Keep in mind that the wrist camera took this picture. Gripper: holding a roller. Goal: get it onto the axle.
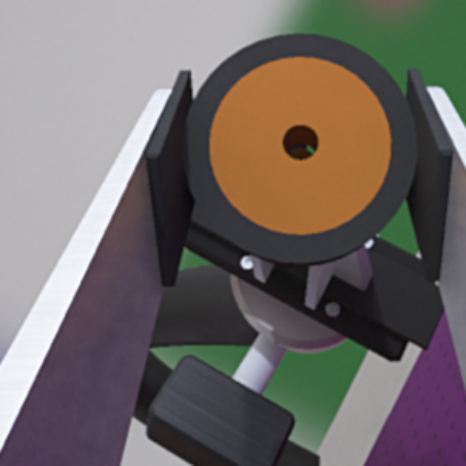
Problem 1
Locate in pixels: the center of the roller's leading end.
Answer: (300,159)
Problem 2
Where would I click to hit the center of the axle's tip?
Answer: (300,162)
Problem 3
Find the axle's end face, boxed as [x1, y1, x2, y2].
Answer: [285, 148, 315, 176]
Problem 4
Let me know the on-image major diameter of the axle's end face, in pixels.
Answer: 30 px
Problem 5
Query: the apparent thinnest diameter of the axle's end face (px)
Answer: 29 px
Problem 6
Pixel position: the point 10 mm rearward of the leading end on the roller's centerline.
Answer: (300,148)
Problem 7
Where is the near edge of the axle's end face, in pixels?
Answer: (300,176)
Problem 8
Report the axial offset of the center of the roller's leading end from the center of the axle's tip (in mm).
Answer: 1.8 mm
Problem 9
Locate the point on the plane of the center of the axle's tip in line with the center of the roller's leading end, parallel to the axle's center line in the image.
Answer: (300,162)
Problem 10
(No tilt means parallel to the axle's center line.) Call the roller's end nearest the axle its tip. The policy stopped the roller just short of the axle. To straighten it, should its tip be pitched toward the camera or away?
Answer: Its tip should be pitched toward the camera.
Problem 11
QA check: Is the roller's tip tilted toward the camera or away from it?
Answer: The tip is tilted 5° away from the camera.
